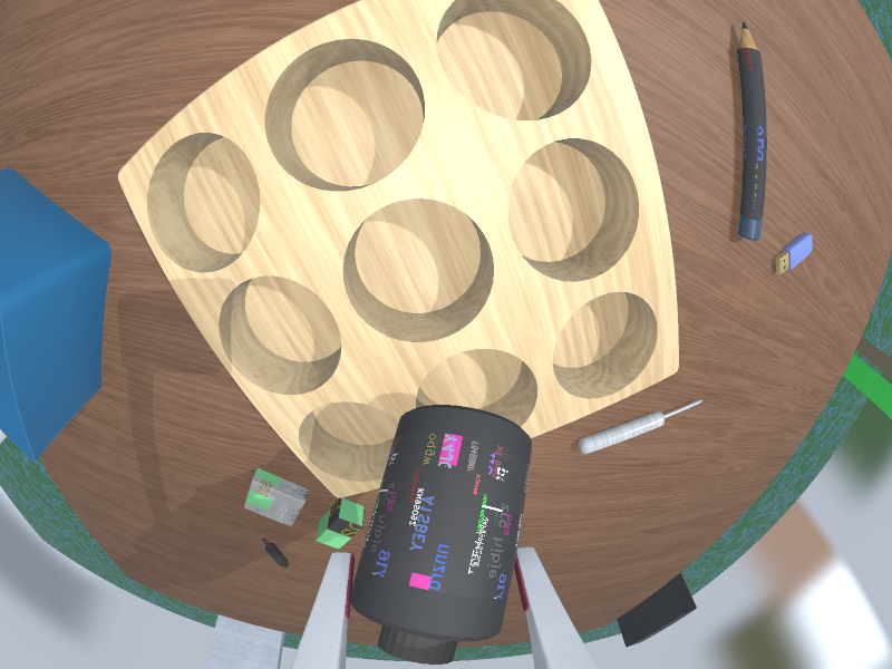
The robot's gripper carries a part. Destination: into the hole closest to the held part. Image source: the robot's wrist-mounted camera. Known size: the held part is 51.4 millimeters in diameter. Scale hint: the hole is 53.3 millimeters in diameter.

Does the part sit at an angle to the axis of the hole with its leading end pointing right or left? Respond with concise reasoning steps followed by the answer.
Leading end at (465, 432)
50 mm back along its center line: (437, 561)
If it were straight, that would be at (486, 546)
The difference has a component of 56.9 px left
At about 3.19 px/mm, that's 56.9 / 3.19 = 17.8 mm
Its tail end leans asin(17.8 / 50) = 21° that way, so its leading end points right
Answer: right
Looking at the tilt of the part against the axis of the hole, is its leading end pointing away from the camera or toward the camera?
toward
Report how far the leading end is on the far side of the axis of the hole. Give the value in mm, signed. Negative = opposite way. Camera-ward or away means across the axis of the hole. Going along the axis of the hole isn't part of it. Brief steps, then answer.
Leading end at (465, 432), hole at (478, 402)
Gap along the axis ≈ 18.6 mm
Pushed straight in, it lands at (460, 402)
Its miss has a component of 3.8 px toward the camera
Scale that way ≈ 1.81 px/mm
Offset = 3.8 / 1.81 = 2.1 mm
Answer: -2.1
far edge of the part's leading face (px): (479, 452)
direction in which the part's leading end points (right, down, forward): [0.21, -0.80, 0.56]
